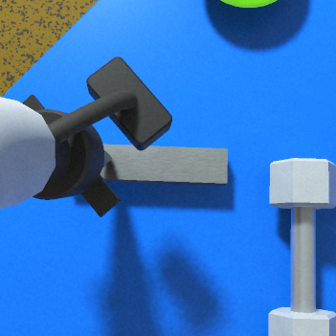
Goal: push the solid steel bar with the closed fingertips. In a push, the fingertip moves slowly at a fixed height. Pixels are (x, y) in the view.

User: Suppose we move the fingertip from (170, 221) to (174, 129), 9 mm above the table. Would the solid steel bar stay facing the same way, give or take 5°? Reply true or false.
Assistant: false
